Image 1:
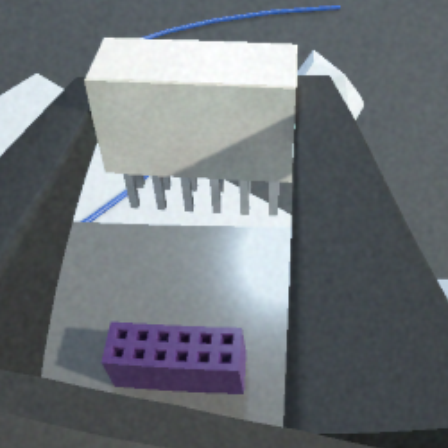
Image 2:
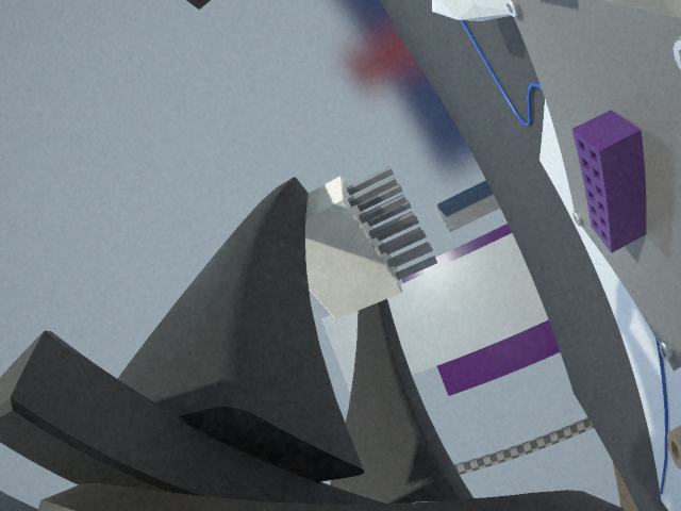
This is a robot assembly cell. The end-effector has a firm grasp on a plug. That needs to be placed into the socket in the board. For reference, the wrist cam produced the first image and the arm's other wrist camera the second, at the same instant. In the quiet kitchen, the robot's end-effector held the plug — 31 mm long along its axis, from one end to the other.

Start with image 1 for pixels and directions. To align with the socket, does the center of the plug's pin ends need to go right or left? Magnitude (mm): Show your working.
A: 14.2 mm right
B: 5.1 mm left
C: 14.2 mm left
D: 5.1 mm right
Leading end at (204, 199), socket at (171, 346)
Gap along the axis ≈ 43.1 mm
Pushed straight in, it lands at (228, 325)
Its miss has a component of 60.6 px right
Scale that way ≈ 4.27 px/mm
Offset = 60.6 / 4.27 = 14.2 mm
Answer: C
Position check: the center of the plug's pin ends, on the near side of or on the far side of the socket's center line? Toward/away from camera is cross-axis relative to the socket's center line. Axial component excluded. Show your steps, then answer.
Image 1: leading end at (204, 199), socket at (171, 346)
Image 2: leading end at (415, 217), socket at (595, 194)
Let g be the gap along the axis, d the offset away from image 1's camera, and s the offset to the right in image 1
s ≈ 14.2 mm
In image 1 it looks 23.7 mm out along the axis: 0.54 g + 0.84 d - 0.07 s = 23.7
In image 2 it looks 39.2 mm out along the axis: 0.94 g + 0.3 d - 0.14 s = 39.2
Solving: g = 43.3 mm, d = 1.5 mm
Answer: Far side
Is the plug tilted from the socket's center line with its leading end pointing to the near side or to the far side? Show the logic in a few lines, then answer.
If it were straight, the plug would be seen about 45° from end-on
It's seen about 42° from end-on
Its rear end leans 45 - 42 = 3° to the near side, so its leading end points to the far side
Answer: Far side
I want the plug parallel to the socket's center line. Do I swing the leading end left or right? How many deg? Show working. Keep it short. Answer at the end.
Leading end at (204, 199)
30 mm back along its center line: (193, 67)
If it were straight, that would be at (183, 62)
The difference has a component of 8.0 px right
At about 6.46 px/mm, that's 8.0 / 6.46 = 1.2 mm
Its rear end leans asin(1.2 / 30) = 2° that way, so its leading end points left
Answer: Right, 2°
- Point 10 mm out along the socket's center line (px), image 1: (163, 323)
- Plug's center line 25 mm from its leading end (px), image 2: (325, 259)
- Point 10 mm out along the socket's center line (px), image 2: (561, 211)
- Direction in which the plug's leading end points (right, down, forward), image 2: [0.87, -0.40, -0.28]
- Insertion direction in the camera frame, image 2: [0.84, -0.41, -0.35]
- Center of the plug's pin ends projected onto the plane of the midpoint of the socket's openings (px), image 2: (573, 139)
